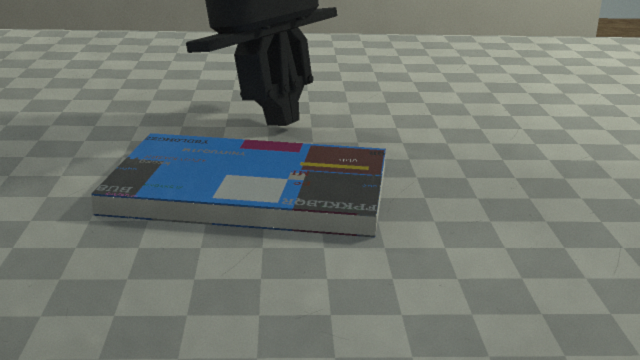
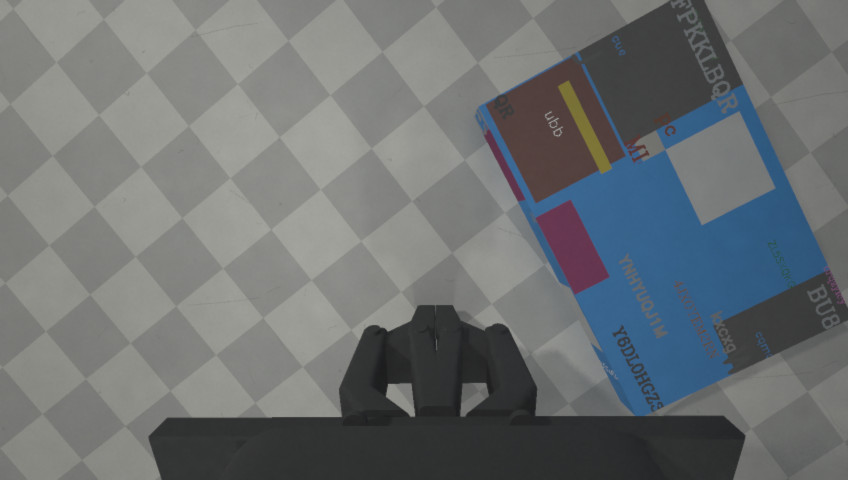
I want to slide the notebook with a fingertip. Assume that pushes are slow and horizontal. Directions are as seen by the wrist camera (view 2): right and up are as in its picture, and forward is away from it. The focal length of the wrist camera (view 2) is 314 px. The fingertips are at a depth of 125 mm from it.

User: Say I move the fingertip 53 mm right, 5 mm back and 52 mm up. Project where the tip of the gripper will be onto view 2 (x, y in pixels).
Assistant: [575, 188]

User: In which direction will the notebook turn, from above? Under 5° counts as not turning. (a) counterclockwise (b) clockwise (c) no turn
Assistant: b
